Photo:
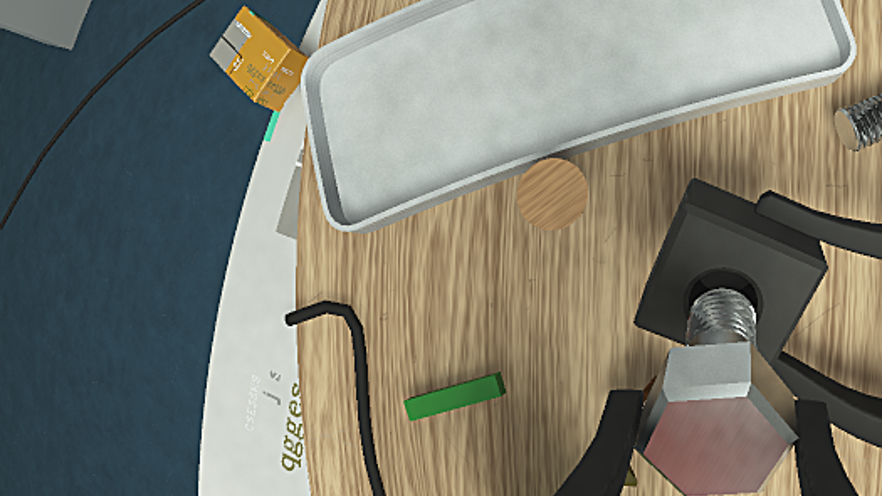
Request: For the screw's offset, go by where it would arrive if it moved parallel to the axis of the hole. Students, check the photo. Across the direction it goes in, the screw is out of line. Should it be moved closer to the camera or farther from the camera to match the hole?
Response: Closer
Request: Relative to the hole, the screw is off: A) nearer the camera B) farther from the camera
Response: B
